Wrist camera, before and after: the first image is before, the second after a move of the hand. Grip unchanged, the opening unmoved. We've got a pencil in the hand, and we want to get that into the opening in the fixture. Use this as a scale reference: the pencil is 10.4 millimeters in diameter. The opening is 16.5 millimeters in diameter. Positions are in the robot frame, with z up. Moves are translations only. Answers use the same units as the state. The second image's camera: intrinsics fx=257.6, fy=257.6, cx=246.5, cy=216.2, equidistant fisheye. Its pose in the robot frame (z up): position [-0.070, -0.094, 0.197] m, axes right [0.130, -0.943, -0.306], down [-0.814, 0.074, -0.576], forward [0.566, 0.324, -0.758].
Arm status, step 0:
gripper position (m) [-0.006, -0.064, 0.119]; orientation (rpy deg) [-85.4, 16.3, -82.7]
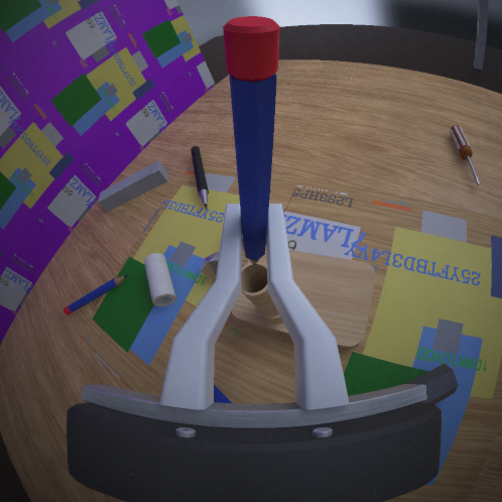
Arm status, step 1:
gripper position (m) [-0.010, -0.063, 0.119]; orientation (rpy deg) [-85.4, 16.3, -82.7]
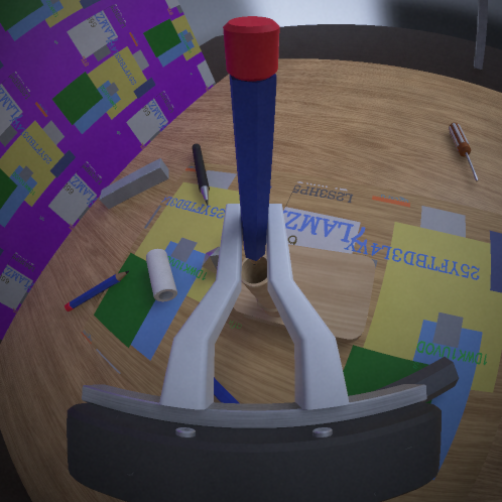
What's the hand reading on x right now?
-0.010
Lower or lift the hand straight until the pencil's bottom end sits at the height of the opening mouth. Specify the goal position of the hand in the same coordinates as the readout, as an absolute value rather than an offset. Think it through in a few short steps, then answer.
Now at [-0.010, -0.063, 0.119]
Move by [0.000, 0.000, -0.005]
x: -0.010 + 0.000 = -0.010
y: -0.063 + 0.000 = -0.063
z: 0.119 - 0.005 = 0.114
Answer: [-0.010, -0.063, 0.114]
